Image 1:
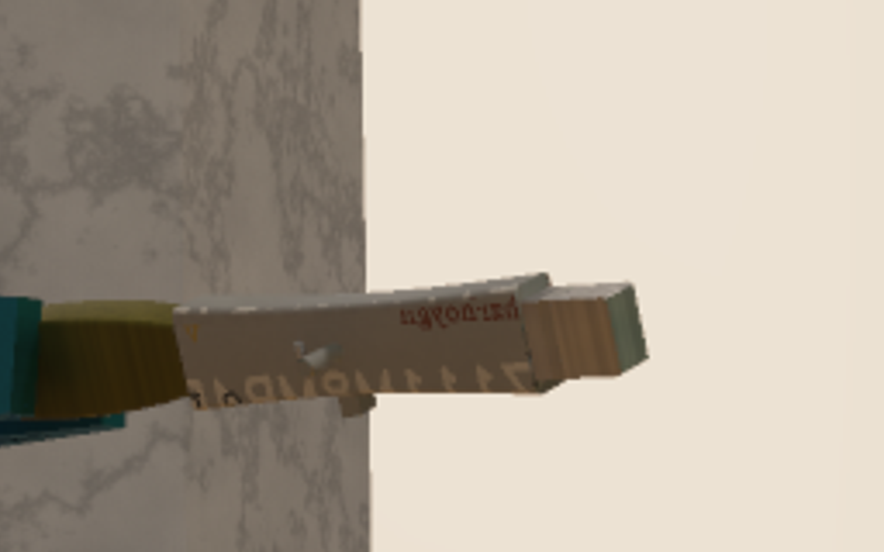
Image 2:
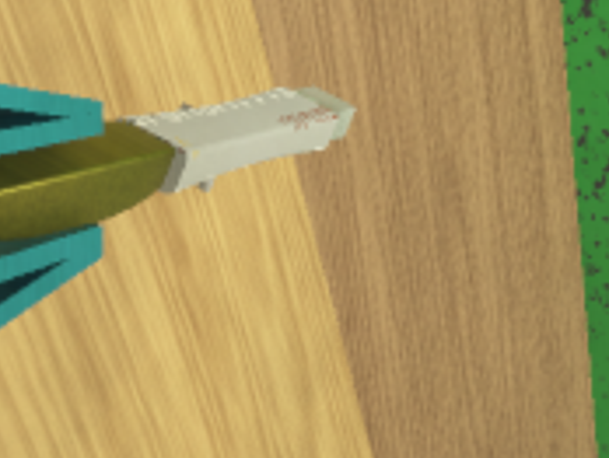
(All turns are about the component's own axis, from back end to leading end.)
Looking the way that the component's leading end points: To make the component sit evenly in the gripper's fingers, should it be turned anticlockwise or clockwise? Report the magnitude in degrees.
Anticlockwise, 24.0°
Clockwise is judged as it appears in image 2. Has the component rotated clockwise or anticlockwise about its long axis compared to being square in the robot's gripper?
Clockwise
